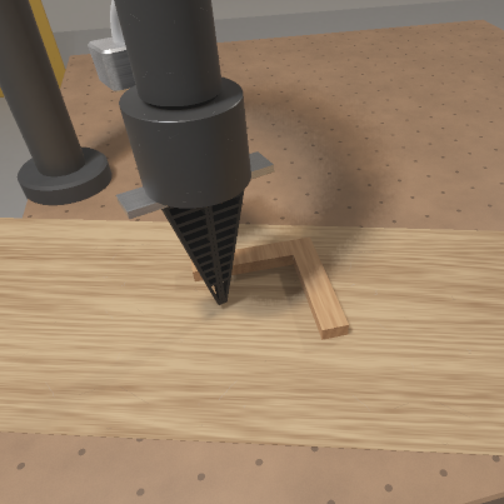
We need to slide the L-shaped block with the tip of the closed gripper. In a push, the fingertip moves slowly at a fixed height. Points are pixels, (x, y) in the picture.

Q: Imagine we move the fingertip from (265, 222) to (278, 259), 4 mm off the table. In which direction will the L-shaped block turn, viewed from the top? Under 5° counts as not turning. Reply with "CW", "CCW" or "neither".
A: neither
